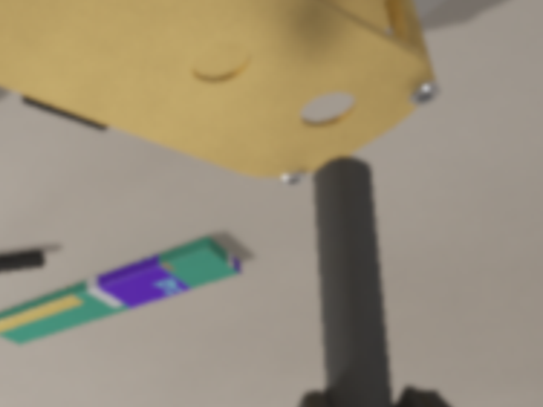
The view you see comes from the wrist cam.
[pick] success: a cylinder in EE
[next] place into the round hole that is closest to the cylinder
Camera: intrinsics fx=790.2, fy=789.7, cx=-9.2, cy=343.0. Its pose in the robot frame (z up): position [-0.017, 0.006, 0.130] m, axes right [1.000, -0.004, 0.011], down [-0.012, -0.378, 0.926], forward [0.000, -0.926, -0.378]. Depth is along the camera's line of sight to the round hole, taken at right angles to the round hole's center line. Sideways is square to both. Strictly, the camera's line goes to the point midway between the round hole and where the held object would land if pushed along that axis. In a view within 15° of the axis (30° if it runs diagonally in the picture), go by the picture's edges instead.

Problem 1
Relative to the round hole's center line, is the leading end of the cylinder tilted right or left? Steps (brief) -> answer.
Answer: Leading end at (341, 166)
30 mm back along its center line: (352, 314)
If it were straight, that would be at (372, 314)
The difference has a component of 19.7 px left
At about 6.48 px/mm, that's 19.7 / 6.48 = 3.0 mm
Its tail end leans asin(3.0 / 30) = 6° that way, so its leading end points right
Answer: Right
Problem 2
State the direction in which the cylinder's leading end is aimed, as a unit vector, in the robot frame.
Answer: [0.11, 0.02, -0.99]
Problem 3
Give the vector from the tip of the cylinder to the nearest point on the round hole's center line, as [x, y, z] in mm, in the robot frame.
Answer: [0.5, -1.5, 0.0]
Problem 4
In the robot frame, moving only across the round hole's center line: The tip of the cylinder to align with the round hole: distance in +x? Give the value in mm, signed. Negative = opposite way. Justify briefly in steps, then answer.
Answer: Move right ≈ -0.3 mm, along [0.88, 0.47, 0.00]
Move away from the camera ≈ 1.6 mm, along [0.47, -0.88, 0.00]
x: -0.3 × 0.88 + 1.6 × 0.47 = 0.5 mm
Answer: 0.5
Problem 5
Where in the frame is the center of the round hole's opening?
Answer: (327, 110)
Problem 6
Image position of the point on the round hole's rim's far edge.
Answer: (330, 125)
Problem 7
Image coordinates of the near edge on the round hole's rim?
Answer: (324, 95)
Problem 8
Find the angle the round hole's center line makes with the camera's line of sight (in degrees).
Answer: 55°
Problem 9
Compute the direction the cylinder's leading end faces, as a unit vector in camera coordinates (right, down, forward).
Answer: [0.09, -0.93, 0.36]
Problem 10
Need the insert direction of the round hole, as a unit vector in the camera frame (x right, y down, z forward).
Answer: [-0.01, -0.93, 0.38]
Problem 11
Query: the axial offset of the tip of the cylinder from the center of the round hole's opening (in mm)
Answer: 13.8 mm
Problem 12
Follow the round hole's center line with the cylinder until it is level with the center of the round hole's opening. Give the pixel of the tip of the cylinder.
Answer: (328, 105)
